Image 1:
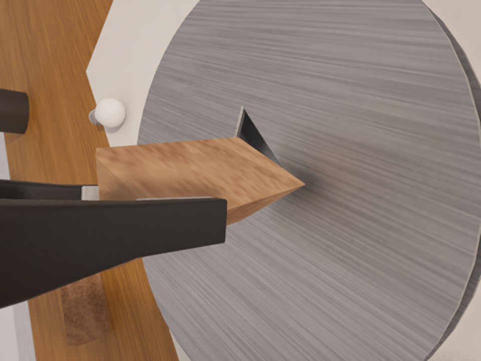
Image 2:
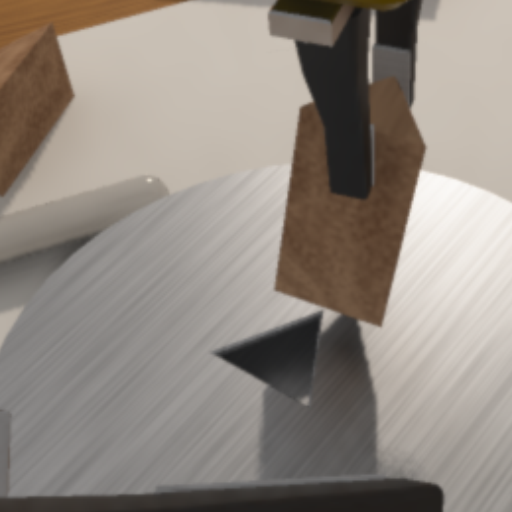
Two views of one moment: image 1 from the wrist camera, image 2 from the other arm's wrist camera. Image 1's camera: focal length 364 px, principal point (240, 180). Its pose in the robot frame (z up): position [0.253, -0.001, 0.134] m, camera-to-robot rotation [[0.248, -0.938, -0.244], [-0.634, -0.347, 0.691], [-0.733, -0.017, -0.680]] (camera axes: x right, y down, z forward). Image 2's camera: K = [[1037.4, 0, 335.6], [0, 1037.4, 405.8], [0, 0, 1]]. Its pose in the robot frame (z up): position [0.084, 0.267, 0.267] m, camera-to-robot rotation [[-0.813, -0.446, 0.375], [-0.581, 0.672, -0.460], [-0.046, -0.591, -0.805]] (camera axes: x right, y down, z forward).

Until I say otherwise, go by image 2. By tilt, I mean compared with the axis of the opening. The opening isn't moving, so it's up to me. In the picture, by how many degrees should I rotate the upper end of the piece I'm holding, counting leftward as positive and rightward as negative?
12°
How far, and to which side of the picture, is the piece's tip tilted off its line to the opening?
12° to the left
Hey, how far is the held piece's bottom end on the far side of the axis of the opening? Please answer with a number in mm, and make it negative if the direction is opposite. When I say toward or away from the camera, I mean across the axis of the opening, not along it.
13.9
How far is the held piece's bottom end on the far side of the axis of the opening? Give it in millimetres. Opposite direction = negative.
13.9
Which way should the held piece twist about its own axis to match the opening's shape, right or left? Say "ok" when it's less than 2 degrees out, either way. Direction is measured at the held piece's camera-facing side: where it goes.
left
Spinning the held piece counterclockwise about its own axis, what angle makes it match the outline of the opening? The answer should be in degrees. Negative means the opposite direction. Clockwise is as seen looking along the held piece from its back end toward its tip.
-16
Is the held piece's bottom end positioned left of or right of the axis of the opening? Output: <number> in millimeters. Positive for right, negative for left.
19.5
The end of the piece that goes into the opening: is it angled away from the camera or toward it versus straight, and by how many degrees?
Toward the camera, 6°
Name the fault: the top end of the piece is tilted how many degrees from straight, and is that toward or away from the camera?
6 degrees away from the camera
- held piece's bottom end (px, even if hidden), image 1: (261, 180)
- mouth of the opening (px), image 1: (247, 151)
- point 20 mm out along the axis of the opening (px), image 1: (213, 148)
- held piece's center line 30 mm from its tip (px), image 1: (211, 193)
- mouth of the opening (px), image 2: (280, 355)
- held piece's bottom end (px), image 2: (337, 292)
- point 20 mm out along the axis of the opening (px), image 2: (274, 312)
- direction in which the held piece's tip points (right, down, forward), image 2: [-0.15, 0.68, 0.72]
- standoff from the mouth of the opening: 11.0 mm
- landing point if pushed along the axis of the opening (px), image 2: (339, 315)
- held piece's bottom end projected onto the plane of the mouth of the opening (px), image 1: (279, 180)
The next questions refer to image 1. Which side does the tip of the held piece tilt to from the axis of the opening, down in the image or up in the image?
up
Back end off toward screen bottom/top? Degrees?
Toward screen bottom, 8°
